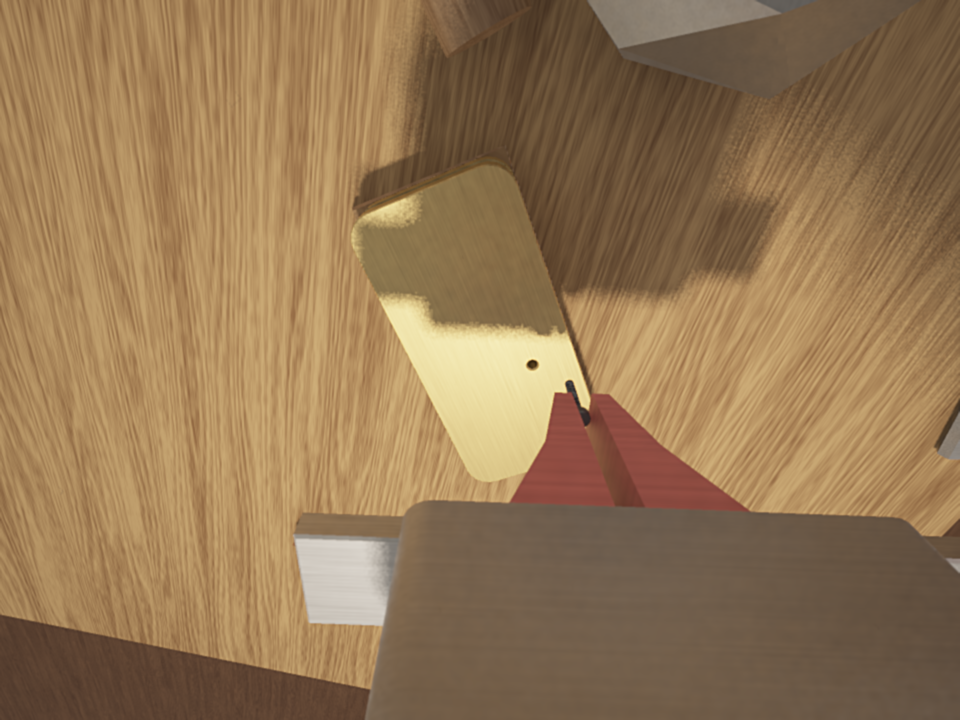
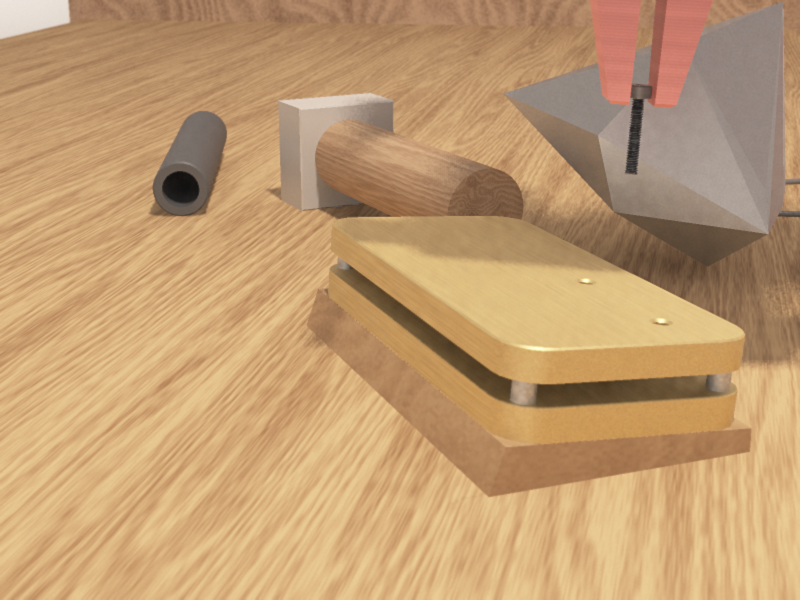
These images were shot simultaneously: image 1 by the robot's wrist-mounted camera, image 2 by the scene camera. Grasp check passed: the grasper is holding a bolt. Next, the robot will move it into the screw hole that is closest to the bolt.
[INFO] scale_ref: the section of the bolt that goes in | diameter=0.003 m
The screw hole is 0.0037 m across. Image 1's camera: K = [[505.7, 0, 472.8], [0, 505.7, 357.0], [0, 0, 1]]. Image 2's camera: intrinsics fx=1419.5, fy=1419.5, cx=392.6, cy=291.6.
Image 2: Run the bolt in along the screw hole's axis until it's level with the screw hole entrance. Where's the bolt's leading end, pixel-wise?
(619,276)

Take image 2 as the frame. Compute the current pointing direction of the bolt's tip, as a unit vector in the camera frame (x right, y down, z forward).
[-0.06, 0.97, 0.24]

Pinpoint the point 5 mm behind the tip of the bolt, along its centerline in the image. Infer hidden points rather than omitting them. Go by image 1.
(571,391)

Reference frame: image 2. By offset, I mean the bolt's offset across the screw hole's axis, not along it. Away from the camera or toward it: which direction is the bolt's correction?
Toward the camera.

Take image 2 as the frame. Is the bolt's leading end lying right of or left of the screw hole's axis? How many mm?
right, 7.4 mm

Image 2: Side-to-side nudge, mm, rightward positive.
-7.4 mm

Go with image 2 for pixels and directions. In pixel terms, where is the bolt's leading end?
(630,174)

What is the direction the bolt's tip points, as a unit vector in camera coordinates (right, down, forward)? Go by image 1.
[0.02, -0.46, 0.89]

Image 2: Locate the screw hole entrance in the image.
(585,281)

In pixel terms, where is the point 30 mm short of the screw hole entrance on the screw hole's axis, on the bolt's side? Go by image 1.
(541,412)

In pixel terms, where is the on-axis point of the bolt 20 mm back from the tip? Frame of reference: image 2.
(639,85)

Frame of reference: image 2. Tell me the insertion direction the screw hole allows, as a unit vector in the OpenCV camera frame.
[-0.07, 0.96, 0.26]

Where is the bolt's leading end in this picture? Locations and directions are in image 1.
(569,383)

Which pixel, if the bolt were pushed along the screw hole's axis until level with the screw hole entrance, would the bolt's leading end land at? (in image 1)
(558,347)

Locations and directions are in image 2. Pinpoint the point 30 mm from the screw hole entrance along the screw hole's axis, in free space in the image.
(599,150)

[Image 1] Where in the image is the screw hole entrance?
(532,365)

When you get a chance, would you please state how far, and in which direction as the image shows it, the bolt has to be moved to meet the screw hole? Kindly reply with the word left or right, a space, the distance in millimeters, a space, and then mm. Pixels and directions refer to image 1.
left 10.2 mm

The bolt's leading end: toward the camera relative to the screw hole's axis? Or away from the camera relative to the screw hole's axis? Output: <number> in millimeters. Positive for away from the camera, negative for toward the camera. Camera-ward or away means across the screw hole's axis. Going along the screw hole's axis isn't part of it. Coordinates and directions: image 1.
-4.3

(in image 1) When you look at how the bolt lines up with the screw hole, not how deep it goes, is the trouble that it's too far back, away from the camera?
No
